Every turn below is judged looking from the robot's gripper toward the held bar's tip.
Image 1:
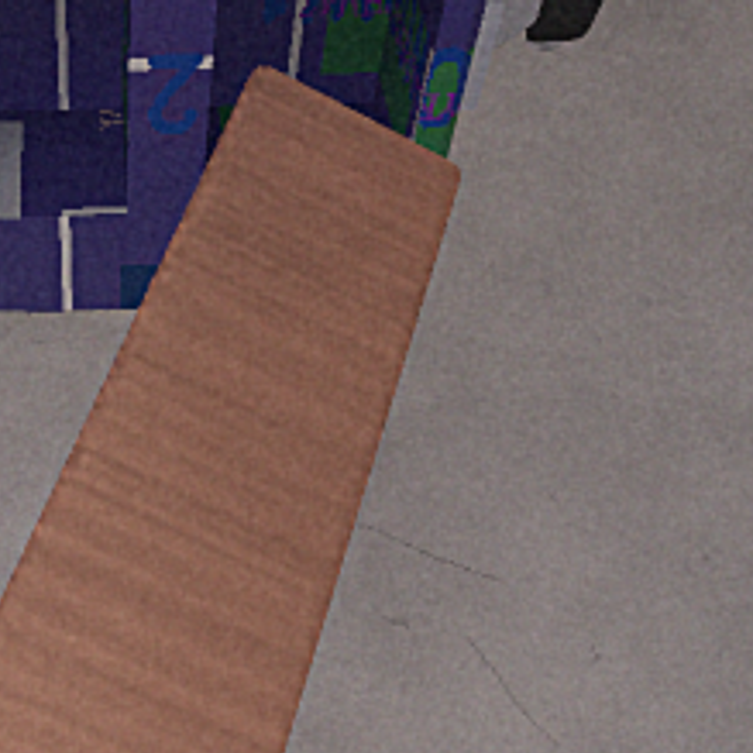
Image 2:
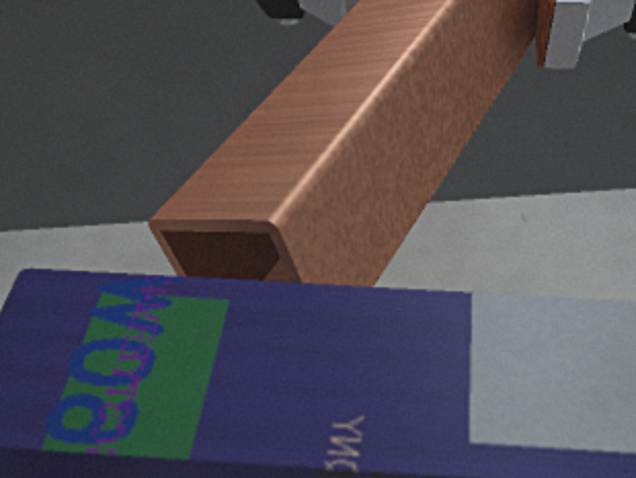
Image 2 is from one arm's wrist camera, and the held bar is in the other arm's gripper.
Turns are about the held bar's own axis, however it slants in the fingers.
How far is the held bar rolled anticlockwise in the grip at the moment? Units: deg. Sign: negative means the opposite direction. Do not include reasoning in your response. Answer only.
-17
